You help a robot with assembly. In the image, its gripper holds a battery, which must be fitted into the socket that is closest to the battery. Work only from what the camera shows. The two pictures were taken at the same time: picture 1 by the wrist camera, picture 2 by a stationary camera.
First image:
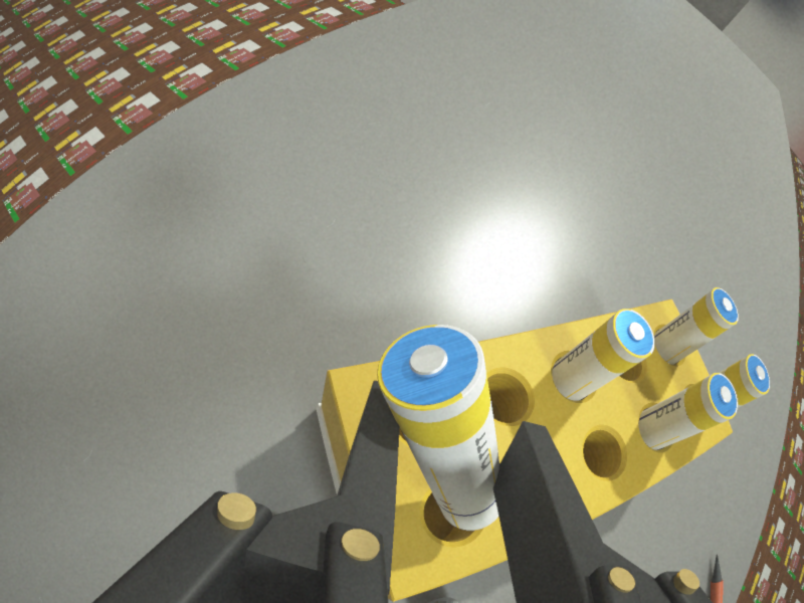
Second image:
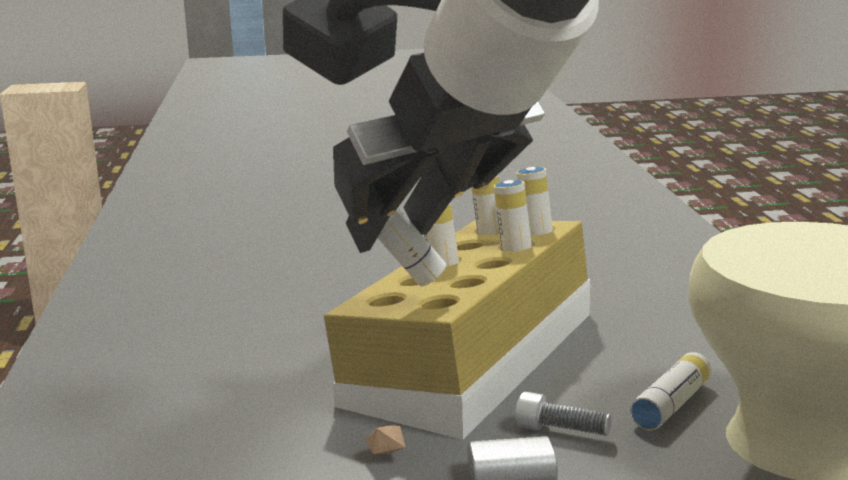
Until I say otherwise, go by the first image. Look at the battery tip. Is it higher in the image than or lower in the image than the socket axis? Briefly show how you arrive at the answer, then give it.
Tip at (472, 500), socket at (454, 512)
Gap along the axis ≈ 14.6 mm
Pushed straight in, it lands at (455, 505)
Its miss has a component of 6.7 px up in the image
Scale that way ≈ 3.07 px/mm
Offset = 6.7 / 3.07 = 2.2 mm
Final answer: higher
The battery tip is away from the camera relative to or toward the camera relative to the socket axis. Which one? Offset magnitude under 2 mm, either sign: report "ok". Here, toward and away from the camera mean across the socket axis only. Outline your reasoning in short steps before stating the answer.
The first image: tip at (472, 500), socket at (454, 512)
The second image: tip at (432, 274), socket at (438, 301)
Let g be the gap along the axis, d the offset away from the first image's camera, and s the offset downward in the first image
s ≈ -2.2 mm
In the first image it looks 5.8 mm out along the axis: 0.34 g + 0.94 d + 0.02 s = 5.8
In the second image it looks 14.5 mm out along the axis: 0.95 g + 0.26 d - 0.19 s = 14.5
Solving: g = 14.6 mm, d = 0.9 mm
Final answer: ok
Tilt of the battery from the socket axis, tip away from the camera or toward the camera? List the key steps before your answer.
Tip at (472, 500)
50 mm back along its center line: (444, 410)
If it were straight, that would be at (568, 470)
The difference has a component of 86.9 px toward the camera
At about 4.67 px/mm, that's 86.9 / 4.67 = 18.6 mm
Its back end leans asin(18.6 / 50) = 22° that way, so its tip points away from the camera
Final answer: away
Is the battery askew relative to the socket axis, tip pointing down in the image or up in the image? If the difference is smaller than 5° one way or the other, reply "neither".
down
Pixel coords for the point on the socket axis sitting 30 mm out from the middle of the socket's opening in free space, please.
(493, 503)
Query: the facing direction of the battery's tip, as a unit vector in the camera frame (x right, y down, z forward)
[0.23, 0.69, 0.68]
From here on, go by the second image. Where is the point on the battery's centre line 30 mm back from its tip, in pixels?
(396, 233)
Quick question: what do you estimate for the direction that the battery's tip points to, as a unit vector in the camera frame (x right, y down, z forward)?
[0.62, 0.72, 0.31]
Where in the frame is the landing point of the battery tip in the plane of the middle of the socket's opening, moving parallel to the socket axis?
(436, 300)
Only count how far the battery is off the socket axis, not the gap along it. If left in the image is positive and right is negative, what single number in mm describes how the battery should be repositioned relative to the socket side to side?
-1.2 mm
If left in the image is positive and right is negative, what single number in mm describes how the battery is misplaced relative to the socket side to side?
+1.2 mm
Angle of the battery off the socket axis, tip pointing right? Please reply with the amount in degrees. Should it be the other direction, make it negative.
30
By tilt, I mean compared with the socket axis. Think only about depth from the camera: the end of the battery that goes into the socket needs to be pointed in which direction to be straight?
Toward the camera
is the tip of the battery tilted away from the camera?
yes
